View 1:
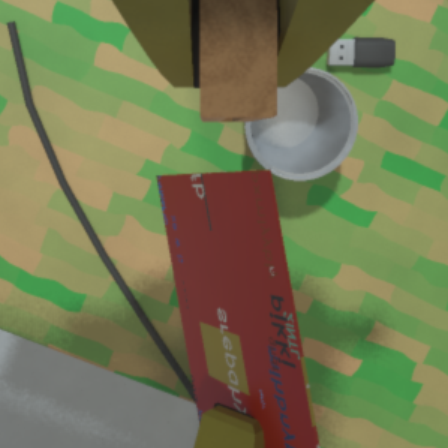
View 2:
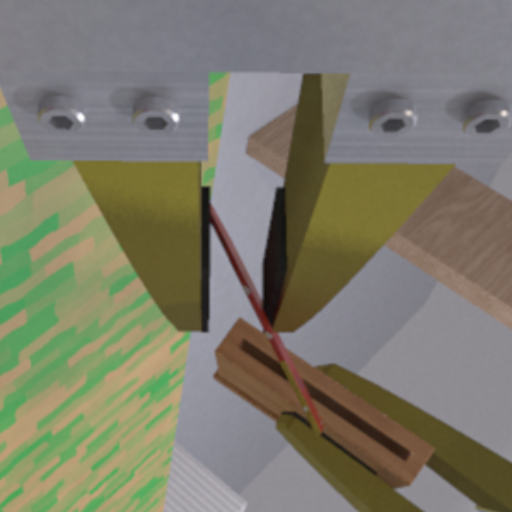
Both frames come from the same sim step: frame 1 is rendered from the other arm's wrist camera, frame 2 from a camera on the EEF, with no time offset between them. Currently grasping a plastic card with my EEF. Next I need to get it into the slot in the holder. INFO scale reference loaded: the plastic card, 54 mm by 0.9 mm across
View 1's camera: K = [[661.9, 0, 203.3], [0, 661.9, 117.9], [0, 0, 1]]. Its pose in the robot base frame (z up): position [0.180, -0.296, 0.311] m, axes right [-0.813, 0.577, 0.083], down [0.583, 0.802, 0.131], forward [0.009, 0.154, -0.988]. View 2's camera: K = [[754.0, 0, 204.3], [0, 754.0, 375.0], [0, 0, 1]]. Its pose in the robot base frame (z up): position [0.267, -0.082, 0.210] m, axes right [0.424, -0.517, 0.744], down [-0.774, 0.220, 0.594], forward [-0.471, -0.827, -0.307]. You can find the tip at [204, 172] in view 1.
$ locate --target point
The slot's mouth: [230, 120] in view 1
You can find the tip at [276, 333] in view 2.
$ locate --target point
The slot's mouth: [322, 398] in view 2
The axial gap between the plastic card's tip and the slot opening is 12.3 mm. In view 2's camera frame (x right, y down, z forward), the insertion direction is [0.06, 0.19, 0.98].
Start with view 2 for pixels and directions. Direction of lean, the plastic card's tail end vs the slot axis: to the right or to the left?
left
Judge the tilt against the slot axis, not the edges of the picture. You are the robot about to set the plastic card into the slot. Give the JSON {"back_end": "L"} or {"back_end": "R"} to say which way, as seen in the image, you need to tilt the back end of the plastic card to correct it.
{"back_end": "R"}
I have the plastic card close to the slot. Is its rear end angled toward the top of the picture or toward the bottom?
Bottom
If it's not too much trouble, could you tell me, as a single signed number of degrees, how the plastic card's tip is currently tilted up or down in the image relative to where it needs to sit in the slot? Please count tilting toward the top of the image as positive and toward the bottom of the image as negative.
+8°
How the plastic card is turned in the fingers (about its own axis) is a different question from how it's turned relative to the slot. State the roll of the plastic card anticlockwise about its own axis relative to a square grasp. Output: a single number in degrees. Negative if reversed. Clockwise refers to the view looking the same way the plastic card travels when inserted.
27
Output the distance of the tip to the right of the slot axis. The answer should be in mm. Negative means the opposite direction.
-13
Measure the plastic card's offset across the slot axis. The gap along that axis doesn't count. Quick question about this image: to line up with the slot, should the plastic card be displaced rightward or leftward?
It should be displaced rightward.
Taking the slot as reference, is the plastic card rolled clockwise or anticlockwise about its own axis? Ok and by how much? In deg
clockwise, 29°
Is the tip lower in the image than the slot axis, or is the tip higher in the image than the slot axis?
higher
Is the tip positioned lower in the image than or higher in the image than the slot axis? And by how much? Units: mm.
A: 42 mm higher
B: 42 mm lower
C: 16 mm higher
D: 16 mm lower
C
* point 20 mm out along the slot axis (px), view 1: [230, 215]
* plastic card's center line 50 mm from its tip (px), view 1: [241, 379]
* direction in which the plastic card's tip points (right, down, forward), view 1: [-0.17, -0.98, 0.01]
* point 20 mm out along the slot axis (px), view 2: [330, 386]
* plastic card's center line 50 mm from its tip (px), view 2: [260, 308]
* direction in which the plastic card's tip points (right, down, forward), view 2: [0.16, 0.05, 0.99]
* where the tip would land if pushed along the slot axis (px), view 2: [275, 344]
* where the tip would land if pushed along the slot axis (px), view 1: [204, 121]
